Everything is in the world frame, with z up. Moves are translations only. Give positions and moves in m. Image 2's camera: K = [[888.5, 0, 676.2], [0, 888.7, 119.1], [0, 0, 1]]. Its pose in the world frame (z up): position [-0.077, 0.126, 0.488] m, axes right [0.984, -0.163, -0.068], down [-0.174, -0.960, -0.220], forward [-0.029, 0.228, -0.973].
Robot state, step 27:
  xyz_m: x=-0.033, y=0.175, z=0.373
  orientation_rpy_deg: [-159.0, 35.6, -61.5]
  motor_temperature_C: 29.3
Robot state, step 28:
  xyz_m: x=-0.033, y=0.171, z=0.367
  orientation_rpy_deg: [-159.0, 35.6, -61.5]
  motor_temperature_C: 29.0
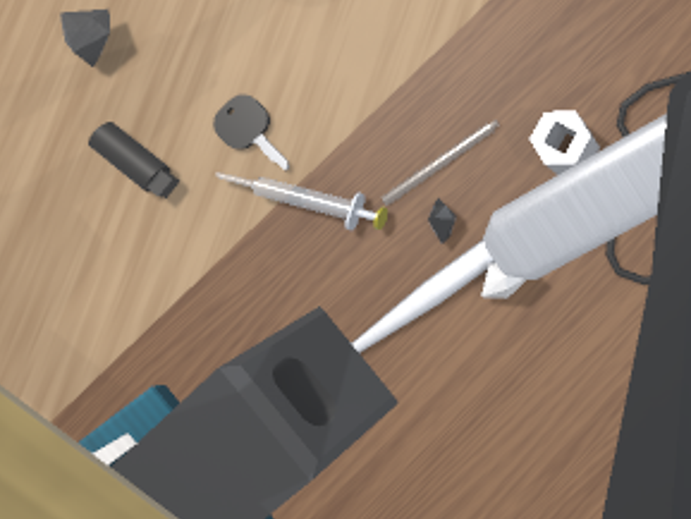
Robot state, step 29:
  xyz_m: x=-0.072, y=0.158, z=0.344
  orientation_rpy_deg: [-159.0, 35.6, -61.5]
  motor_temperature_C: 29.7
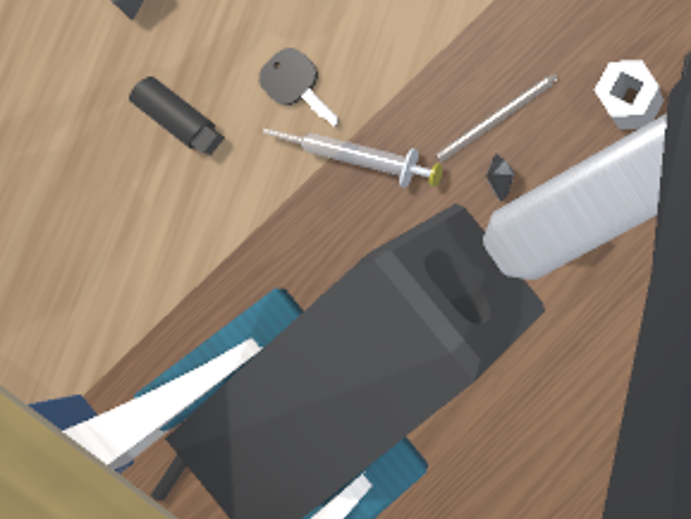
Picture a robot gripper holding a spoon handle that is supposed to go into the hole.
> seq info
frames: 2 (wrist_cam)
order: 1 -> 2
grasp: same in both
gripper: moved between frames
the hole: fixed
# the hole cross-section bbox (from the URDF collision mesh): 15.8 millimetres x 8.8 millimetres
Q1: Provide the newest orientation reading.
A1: [-159.0, 35.6, -61.5]
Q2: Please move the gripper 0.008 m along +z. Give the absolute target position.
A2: x=-0.072, y=0.158, z=0.352
